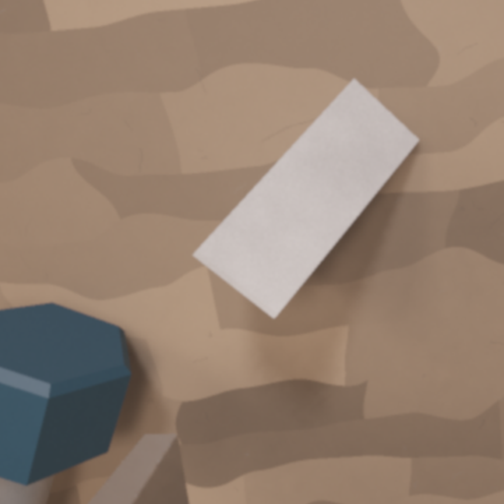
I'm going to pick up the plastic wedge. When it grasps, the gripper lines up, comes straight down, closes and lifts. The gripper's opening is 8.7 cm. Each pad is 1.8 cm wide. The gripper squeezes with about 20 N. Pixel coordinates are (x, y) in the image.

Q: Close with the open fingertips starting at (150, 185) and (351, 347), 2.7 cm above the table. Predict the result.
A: It's held firmly, and lifts cleanly.
